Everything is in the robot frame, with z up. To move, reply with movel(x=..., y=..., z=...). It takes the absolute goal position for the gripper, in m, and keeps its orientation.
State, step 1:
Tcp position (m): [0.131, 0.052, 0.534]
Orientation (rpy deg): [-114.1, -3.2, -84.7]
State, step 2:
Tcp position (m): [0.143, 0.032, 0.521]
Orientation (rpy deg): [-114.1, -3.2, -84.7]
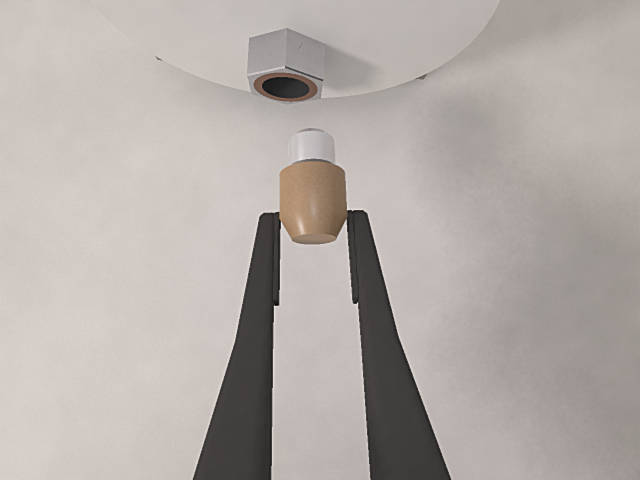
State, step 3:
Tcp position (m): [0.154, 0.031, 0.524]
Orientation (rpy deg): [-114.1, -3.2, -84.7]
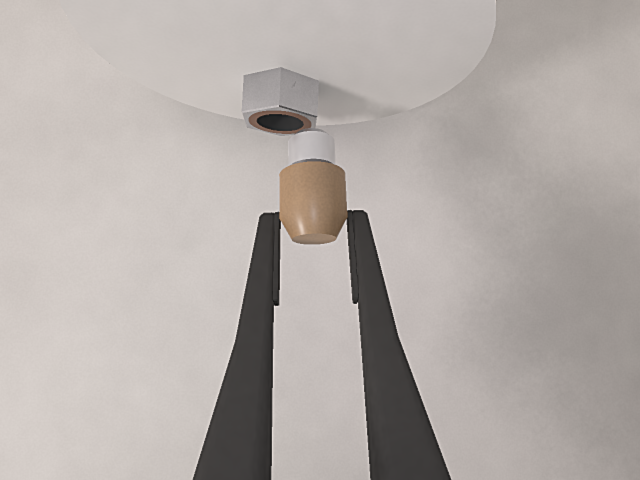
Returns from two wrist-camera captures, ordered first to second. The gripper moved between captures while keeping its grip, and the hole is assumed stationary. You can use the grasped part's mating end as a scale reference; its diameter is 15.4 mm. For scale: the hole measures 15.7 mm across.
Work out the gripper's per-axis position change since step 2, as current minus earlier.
[0.011, -0.001, 0.003]
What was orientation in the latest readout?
[-114.1, -3.2, -84.7]
